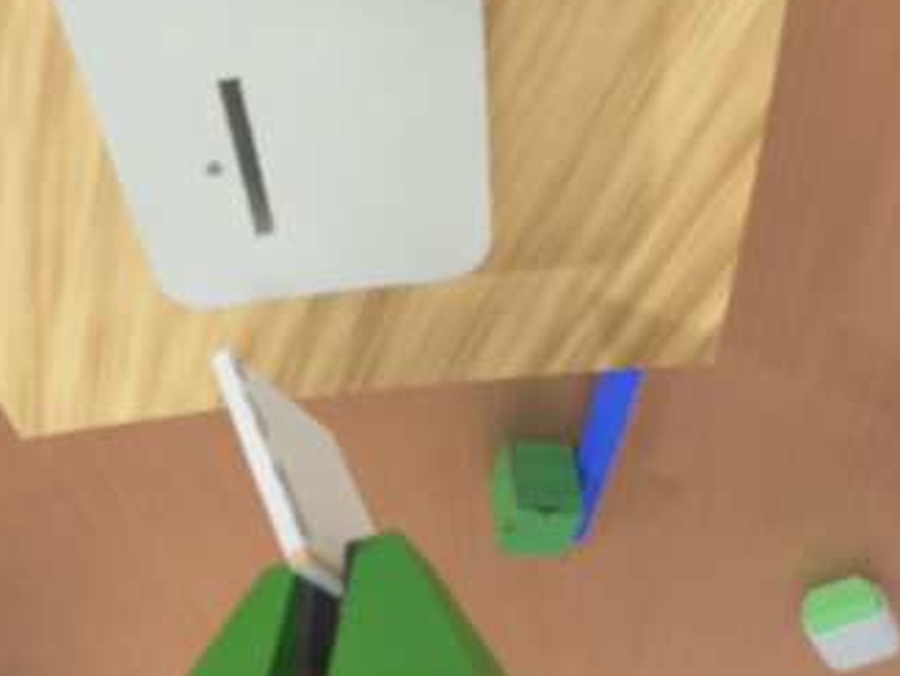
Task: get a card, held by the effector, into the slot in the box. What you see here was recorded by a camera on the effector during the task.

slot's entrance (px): (248, 162)
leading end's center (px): (274, 396)
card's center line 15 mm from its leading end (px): (311, 484)
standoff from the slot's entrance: 17.3 mm
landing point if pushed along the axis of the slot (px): (275, 302)
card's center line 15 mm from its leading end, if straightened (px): (273, 493)

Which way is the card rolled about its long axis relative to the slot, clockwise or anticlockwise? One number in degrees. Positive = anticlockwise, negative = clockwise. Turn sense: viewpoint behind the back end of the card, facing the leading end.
25

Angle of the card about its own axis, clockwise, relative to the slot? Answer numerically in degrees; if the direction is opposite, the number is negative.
-25

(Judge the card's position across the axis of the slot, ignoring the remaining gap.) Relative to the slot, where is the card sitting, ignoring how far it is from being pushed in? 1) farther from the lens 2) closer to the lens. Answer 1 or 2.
1

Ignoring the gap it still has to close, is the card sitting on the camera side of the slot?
No

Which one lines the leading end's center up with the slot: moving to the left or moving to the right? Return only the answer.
left

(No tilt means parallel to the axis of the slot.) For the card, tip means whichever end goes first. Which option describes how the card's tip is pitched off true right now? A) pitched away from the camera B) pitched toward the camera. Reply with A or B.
A

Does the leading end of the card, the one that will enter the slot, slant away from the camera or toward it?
away

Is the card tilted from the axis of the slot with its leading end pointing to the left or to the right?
left

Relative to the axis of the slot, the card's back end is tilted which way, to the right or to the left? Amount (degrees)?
17° right
